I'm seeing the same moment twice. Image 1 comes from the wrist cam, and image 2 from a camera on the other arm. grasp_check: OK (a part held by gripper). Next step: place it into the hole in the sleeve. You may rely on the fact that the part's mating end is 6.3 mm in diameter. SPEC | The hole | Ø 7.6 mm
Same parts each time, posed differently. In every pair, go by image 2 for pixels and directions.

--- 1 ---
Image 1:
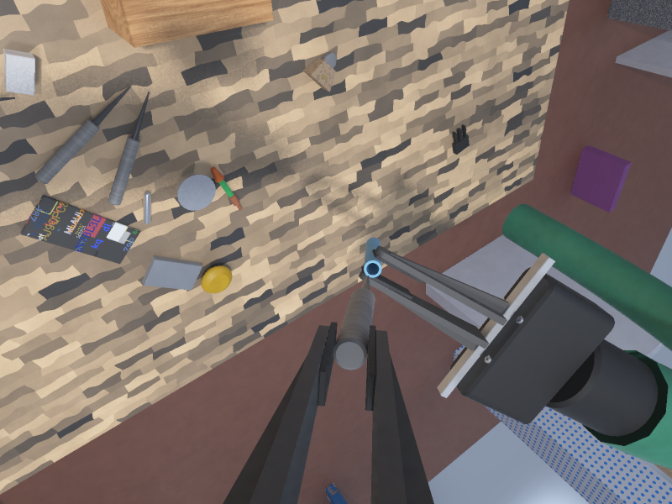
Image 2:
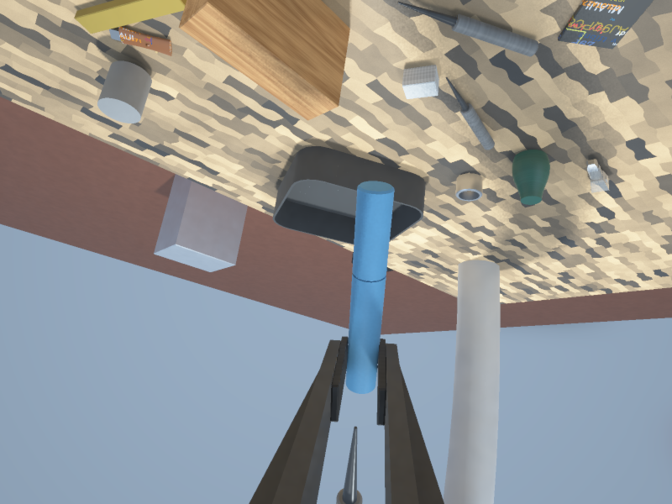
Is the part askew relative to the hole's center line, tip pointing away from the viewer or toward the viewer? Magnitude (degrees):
Toward, 2.9°

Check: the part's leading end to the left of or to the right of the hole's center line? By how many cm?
Left, 0.06 cm

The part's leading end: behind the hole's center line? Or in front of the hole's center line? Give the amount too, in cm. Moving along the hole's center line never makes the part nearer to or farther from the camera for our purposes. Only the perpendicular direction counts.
Behind, 0.32 cm

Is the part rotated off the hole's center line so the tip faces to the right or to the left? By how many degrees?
Right, 0.4°

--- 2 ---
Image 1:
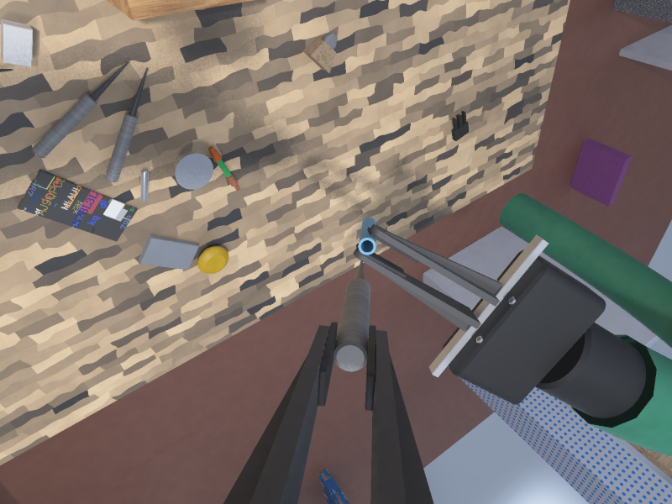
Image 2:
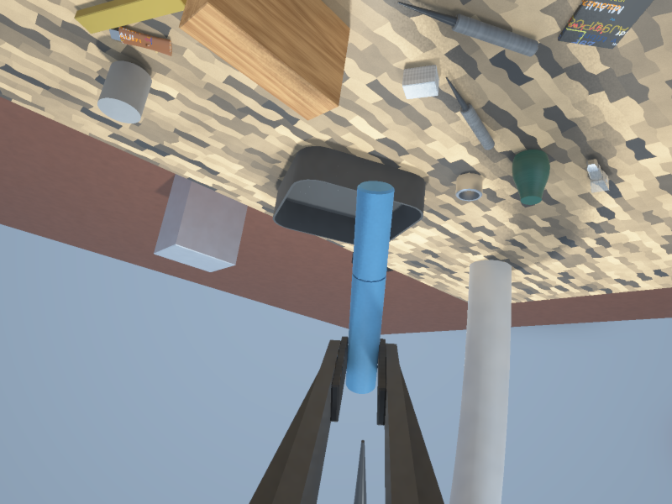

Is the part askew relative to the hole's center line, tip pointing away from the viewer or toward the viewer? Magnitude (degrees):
Away, 0.9°

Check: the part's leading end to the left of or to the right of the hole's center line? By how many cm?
Right, 0.25 cm

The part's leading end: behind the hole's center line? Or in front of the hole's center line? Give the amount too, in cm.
Behind, 0.12 cm

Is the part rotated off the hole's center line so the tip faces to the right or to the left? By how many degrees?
Left, 1.8°

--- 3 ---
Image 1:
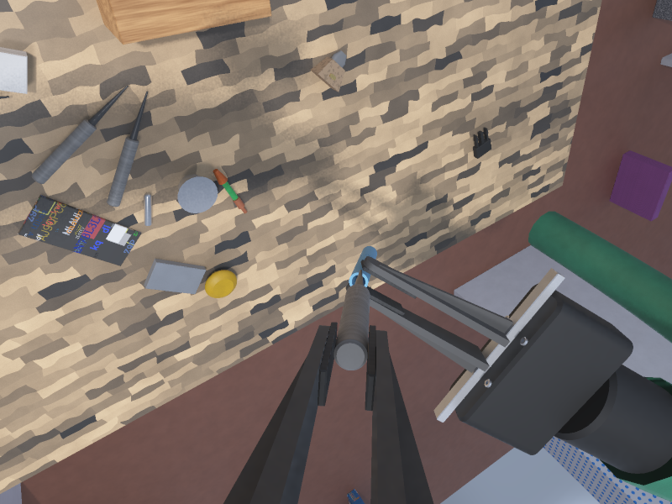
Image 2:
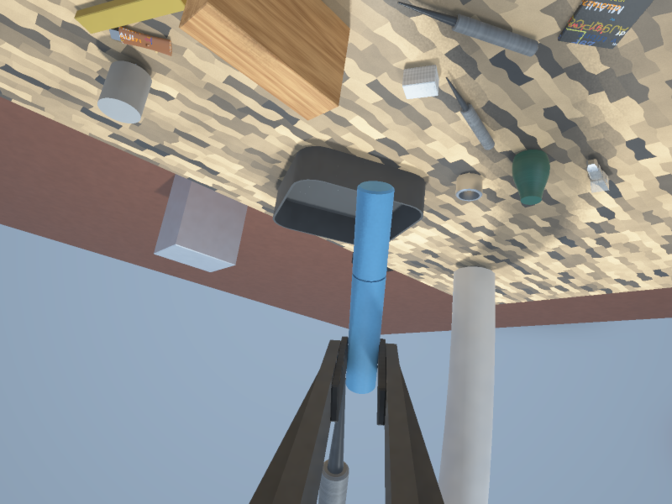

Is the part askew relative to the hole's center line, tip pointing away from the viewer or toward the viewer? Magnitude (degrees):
Away, 3.6°

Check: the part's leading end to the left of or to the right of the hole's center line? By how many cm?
Left, 0.59 cm

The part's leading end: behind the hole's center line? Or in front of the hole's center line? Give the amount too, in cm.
Behind, 0.25 cm

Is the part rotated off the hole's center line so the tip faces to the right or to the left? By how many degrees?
Right, 1.9°

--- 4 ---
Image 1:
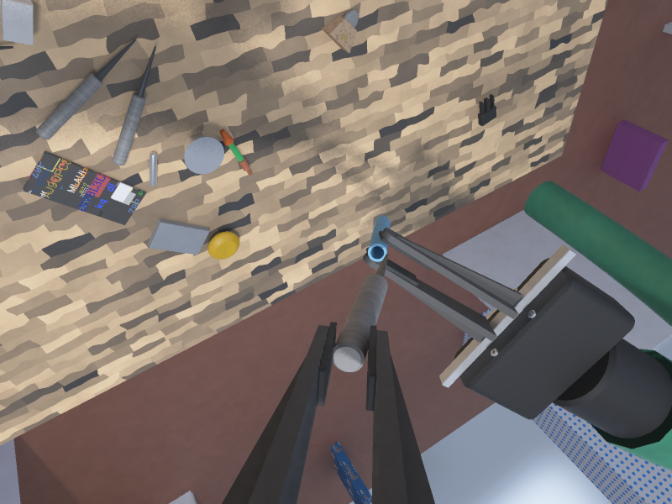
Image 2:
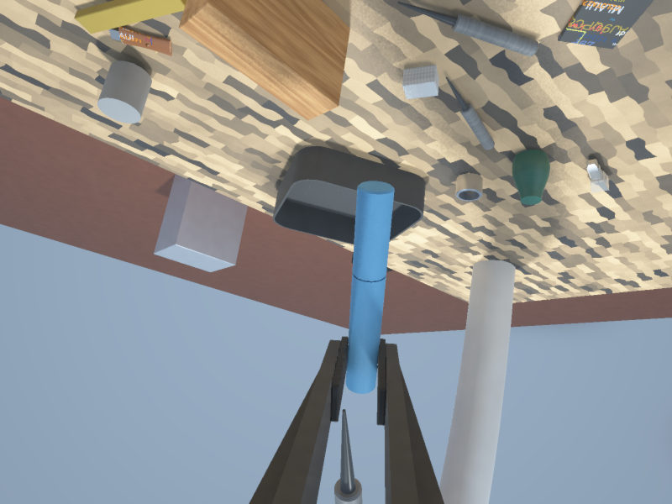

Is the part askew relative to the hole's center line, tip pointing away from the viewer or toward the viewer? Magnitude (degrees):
Toward, 3.2°

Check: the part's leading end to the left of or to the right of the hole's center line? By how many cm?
Left, 0.52 cm

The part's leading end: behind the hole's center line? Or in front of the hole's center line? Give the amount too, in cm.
In front, 0.34 cm

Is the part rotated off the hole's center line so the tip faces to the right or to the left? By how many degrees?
Left, 4.4°
